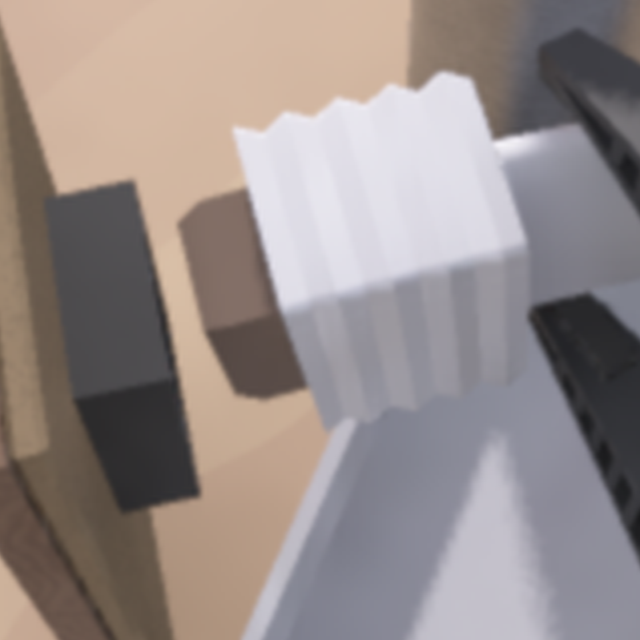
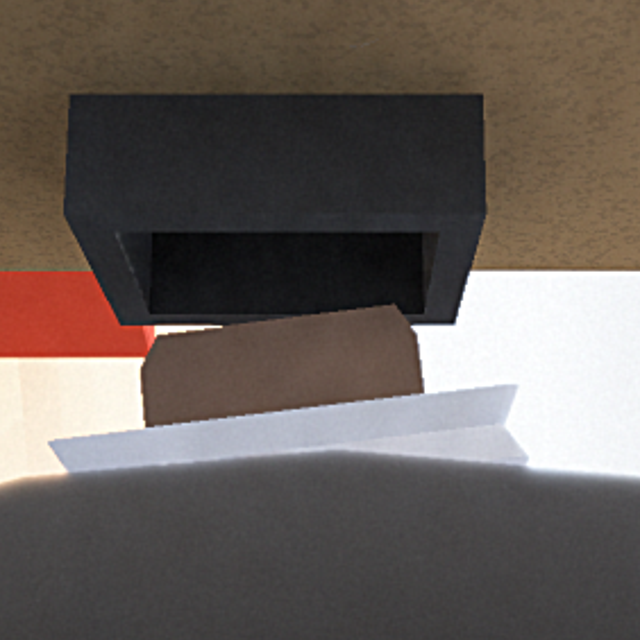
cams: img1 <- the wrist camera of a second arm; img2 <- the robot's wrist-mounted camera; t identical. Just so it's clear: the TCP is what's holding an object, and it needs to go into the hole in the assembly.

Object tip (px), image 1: [206, 312]
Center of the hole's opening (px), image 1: [169, 345]
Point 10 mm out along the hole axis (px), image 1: [258, 327]
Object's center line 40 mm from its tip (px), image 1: [554, 219]
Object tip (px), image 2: [284, 342]
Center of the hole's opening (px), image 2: [282, 276]
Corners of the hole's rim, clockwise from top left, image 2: [114, 231], [439, 231], [423, 314], [149, 314]
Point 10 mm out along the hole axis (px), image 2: [281, 391]
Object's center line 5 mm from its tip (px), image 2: [290, 399]
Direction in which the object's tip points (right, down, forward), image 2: [-0.11, -0.98, 0.17]
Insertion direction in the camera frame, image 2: [0.00, -0.98, 0.21]
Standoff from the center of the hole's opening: 0.47 cm
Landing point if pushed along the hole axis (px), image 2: [284, 290]
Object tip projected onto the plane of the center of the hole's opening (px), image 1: [165, 320]
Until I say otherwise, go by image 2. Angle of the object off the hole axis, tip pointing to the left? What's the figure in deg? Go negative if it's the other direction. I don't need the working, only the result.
6
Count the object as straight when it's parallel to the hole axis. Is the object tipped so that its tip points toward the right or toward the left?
Its tip points toward the left.
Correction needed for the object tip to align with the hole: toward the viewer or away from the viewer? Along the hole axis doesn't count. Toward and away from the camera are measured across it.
Toward
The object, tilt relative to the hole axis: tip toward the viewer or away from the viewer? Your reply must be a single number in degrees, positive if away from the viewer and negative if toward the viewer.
-2
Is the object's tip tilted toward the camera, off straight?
Yes.
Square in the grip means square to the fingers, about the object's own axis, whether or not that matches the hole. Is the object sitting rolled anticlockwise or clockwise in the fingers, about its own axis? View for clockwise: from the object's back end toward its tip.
Anticlockwise
